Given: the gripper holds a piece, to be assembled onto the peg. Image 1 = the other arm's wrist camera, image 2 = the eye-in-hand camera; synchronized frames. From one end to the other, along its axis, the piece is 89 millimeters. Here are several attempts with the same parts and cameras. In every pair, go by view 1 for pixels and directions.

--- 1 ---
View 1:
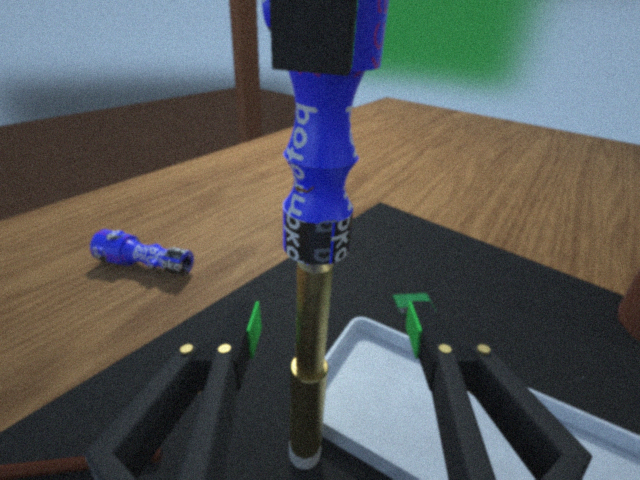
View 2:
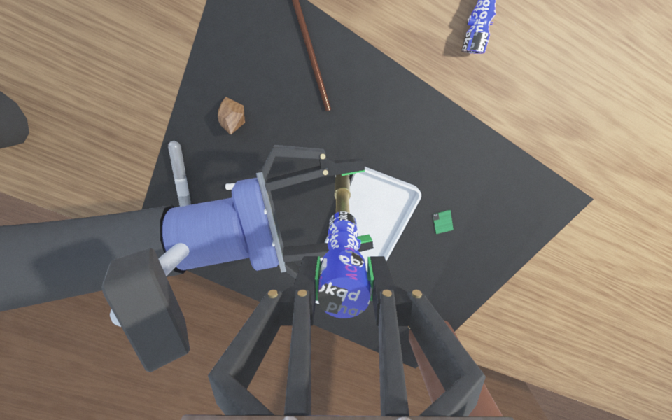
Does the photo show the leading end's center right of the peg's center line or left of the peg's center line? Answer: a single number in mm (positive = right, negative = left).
0.0

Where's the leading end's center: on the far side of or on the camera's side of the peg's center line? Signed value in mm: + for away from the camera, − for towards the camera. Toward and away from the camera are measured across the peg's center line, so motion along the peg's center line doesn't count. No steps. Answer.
0.0

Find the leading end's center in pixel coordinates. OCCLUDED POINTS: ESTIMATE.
[316, 246]

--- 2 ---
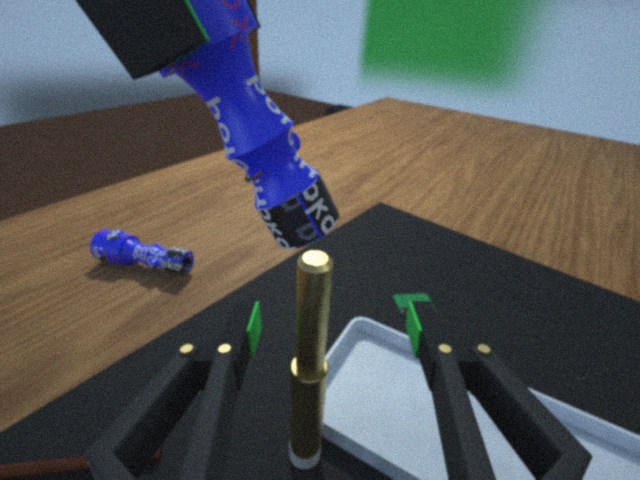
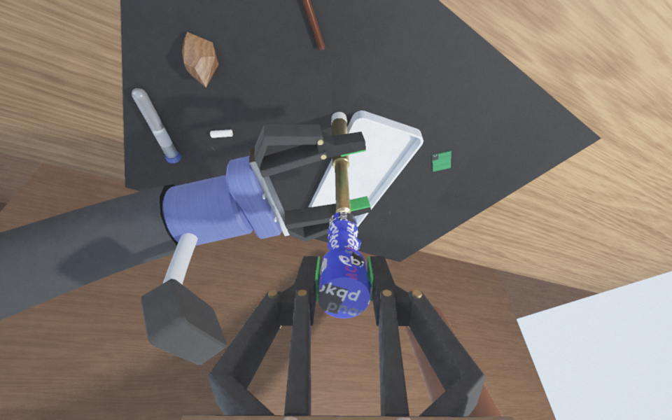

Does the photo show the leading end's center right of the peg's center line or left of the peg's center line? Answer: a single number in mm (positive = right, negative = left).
-2.9

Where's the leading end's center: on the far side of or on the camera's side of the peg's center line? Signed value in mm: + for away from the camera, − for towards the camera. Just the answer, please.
-0.4

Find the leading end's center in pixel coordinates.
[308, 228]
